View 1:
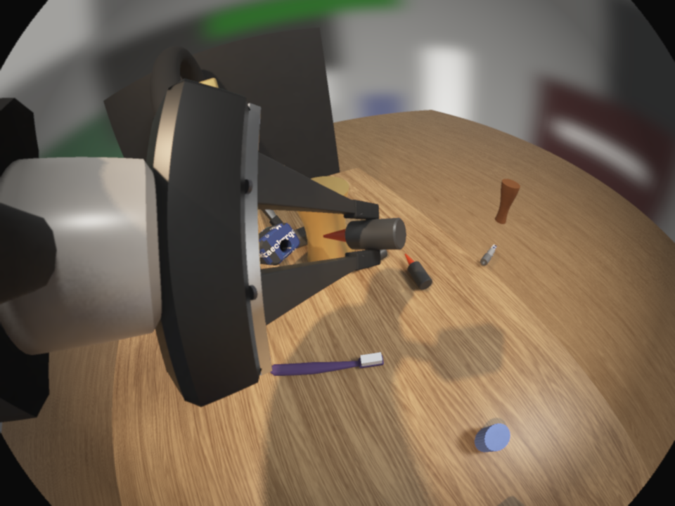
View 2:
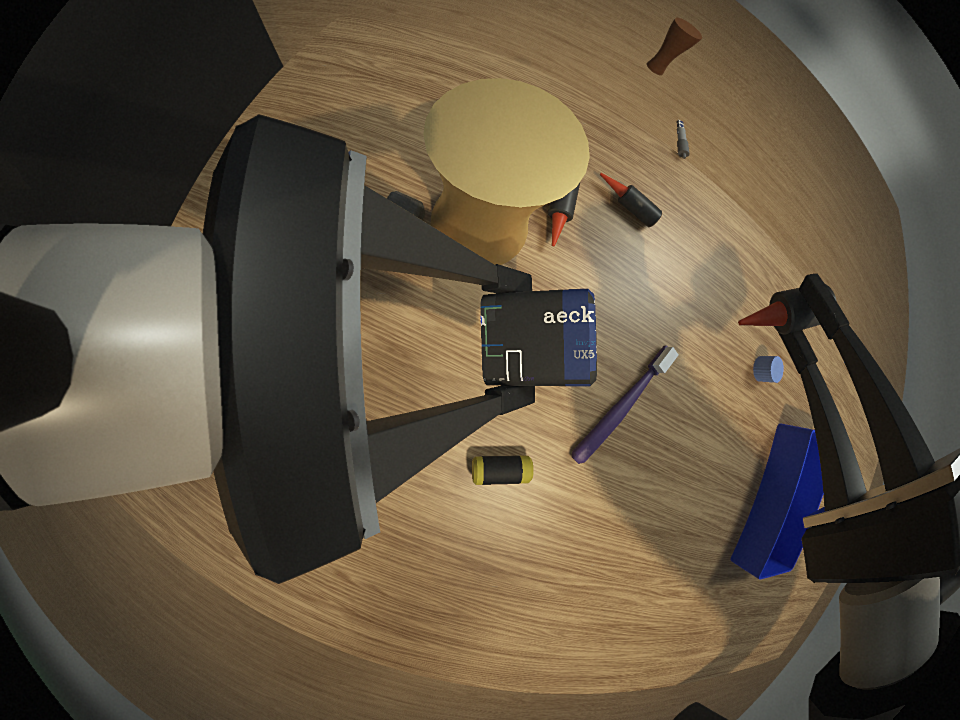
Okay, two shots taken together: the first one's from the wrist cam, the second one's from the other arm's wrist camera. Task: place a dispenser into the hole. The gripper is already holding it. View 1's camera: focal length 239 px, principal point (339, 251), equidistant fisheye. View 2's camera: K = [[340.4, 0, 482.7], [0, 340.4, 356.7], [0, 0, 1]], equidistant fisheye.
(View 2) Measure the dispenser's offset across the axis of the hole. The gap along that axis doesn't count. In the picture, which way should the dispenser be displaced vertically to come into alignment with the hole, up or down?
Down
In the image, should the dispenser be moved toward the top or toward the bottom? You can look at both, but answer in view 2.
Bottom
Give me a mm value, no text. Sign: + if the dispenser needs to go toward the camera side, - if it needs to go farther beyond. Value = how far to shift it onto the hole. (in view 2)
-4.3
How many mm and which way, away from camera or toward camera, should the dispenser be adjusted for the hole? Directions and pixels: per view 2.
4.3 mm away from the camera.
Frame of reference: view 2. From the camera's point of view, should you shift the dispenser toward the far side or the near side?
The far side
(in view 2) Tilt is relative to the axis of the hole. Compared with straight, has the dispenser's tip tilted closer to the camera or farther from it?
Closer to the camera.
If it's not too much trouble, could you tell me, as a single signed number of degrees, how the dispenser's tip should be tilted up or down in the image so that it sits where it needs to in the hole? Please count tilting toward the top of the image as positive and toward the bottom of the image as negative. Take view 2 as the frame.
+10°
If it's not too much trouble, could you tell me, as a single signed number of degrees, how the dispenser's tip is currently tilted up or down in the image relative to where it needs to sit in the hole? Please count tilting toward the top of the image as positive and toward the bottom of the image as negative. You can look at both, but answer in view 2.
-10°
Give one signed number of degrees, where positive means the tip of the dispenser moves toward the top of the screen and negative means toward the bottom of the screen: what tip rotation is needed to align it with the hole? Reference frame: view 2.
10
